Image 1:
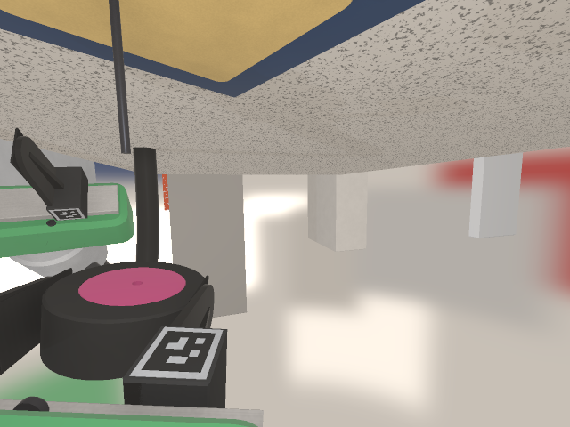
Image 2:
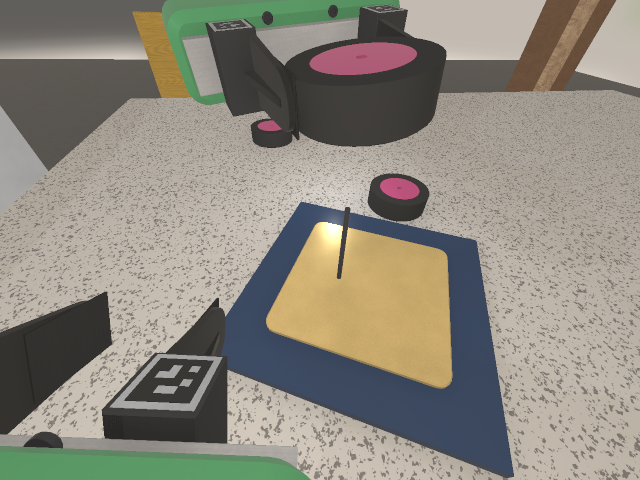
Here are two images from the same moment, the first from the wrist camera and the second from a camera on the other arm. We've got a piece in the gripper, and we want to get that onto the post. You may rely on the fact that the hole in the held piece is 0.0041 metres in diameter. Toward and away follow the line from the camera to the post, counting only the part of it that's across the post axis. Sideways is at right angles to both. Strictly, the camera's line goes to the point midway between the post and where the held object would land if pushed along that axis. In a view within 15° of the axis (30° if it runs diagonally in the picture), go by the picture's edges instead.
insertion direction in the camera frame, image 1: [-0.01, -0.99, -0.10]
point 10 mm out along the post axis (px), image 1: x=128, y=179
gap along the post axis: 52.5 mm
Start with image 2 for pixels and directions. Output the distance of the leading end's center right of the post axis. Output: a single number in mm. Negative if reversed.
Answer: 0.5
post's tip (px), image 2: x=347, y=208
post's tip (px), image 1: x=126, y=153
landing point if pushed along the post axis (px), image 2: x=348, y=212
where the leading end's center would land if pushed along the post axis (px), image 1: x=127, y=154
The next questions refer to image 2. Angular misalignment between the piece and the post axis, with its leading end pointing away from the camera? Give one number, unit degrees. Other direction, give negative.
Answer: 6
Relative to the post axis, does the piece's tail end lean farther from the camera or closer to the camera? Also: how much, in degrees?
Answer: 6 degrees closer
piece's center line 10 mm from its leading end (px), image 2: x=361, y=86
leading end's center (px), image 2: x=361, y=112
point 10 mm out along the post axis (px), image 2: x=349, y=193
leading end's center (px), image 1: x=137, y=283
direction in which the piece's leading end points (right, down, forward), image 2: [0.11, 0.68, 0.72]
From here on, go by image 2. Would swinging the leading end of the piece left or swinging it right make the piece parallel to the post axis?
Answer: left
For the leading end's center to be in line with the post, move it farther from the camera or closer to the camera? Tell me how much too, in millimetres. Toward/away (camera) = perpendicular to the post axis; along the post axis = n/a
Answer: 3.6 mm farther
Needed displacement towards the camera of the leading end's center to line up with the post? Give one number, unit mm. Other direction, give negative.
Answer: -3.6
